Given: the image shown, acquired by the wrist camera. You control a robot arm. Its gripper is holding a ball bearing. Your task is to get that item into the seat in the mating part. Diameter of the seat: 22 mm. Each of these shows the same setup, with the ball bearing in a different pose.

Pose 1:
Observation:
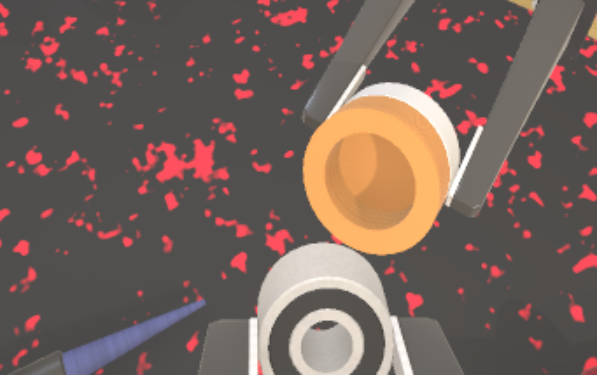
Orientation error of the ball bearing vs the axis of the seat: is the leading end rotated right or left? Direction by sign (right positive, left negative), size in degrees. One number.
-26
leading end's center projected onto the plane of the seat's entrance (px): (400,189)

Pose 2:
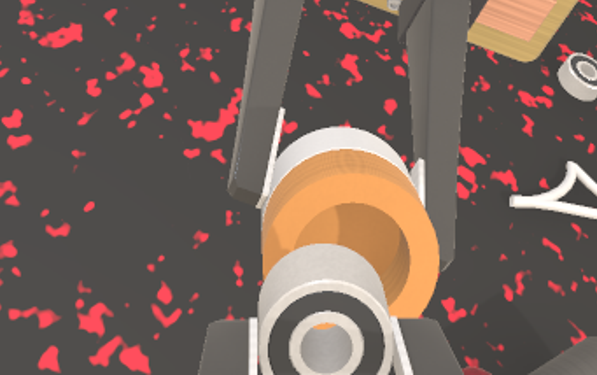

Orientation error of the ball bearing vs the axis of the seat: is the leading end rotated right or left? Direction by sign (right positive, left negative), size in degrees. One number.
1
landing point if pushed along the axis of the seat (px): (316,261)

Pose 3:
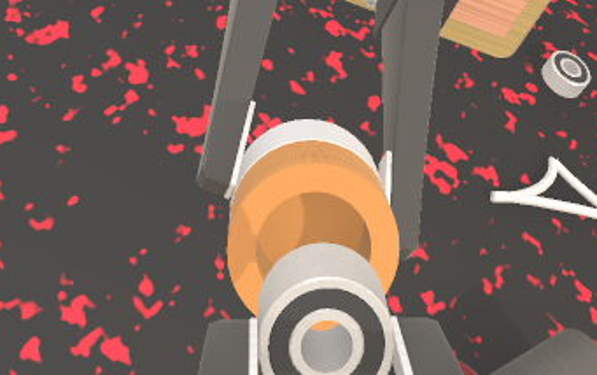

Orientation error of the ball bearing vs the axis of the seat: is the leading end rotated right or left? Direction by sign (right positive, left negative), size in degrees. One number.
0
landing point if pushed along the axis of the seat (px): (313,249)

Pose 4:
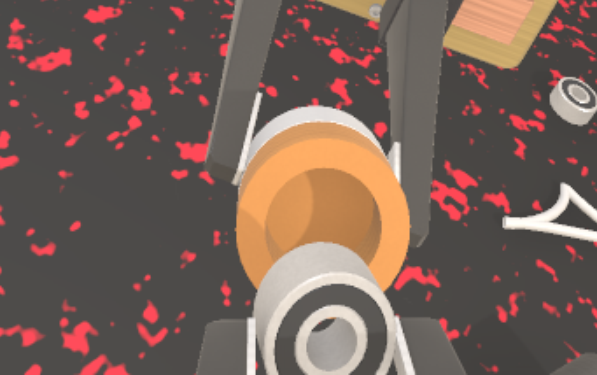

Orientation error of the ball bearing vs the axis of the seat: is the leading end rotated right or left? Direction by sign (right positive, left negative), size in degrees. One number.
-9
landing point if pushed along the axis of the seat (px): (309,263)

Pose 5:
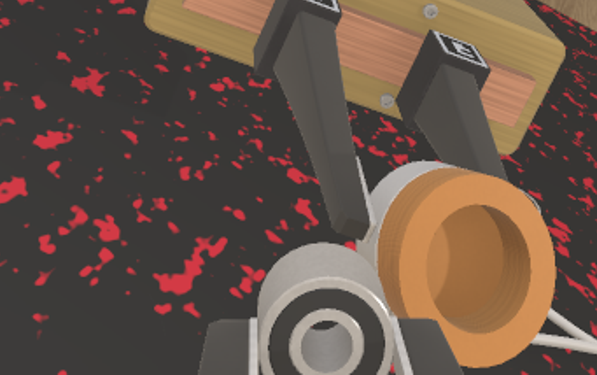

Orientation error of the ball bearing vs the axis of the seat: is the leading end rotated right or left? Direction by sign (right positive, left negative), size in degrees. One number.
12
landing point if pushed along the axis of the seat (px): (306,291)

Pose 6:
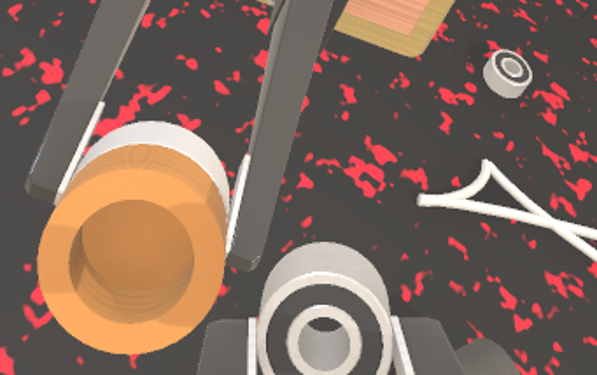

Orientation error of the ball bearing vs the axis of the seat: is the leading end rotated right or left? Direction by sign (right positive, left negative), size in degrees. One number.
6
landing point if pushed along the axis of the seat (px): (320,275)

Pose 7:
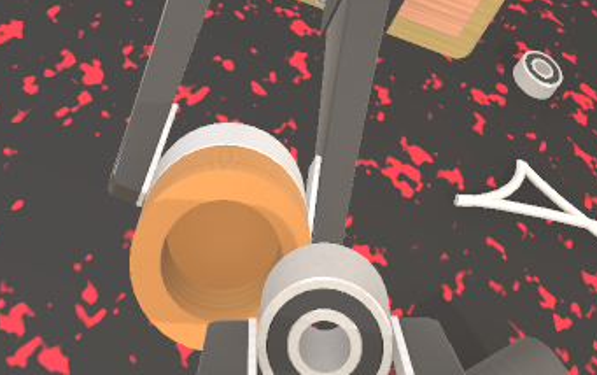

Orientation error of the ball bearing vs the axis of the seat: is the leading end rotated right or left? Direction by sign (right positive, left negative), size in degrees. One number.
5
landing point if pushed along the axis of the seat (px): (319,269)

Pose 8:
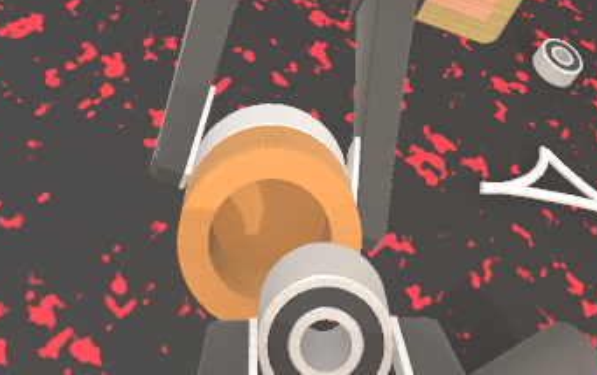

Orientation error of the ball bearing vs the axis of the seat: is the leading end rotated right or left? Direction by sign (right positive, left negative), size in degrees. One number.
2
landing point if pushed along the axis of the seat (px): (318,276)
